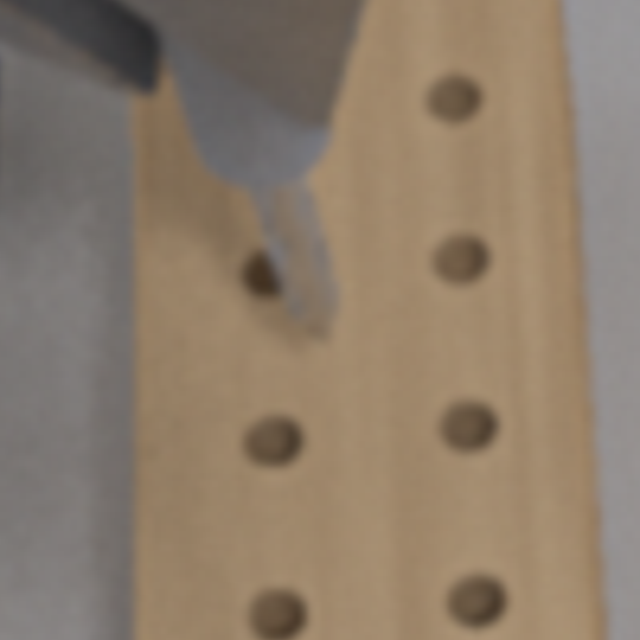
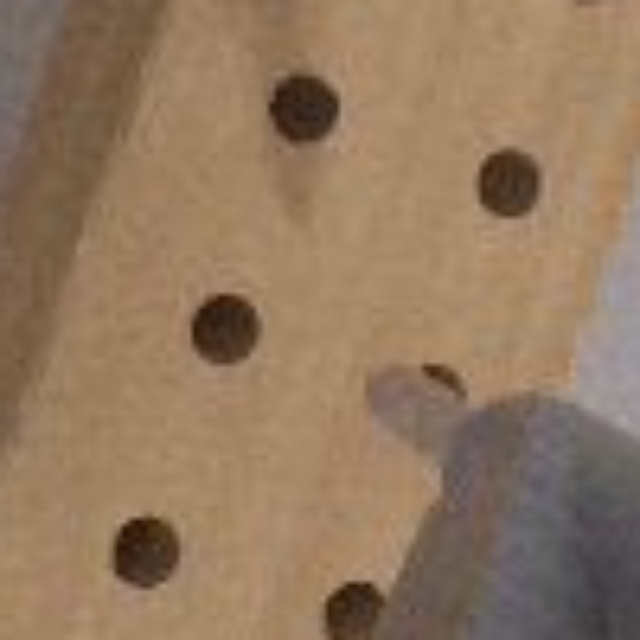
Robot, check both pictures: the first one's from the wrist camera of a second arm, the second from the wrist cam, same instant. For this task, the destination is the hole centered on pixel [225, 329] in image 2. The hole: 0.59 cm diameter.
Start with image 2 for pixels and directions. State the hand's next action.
Shift the held tool 7.3 mm left and 1.5 mm up in the image. Then push it straight in.
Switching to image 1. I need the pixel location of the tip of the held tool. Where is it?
(326,343)
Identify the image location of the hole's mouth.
(273,440)
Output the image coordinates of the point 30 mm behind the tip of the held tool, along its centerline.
(269,150)
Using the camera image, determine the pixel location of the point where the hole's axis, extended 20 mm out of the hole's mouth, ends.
(236,327)
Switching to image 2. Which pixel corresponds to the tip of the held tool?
(368,378)
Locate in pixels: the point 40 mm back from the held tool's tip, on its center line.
(569,510)
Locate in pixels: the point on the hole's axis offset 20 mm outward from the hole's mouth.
(296,376)
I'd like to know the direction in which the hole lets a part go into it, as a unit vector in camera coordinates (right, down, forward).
[-0.25, -0.05, 0.97]
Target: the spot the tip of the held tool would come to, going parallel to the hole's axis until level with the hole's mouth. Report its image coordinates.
(312,344)
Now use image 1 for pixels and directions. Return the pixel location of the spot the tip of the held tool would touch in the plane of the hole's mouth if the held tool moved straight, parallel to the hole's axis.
(349,425)
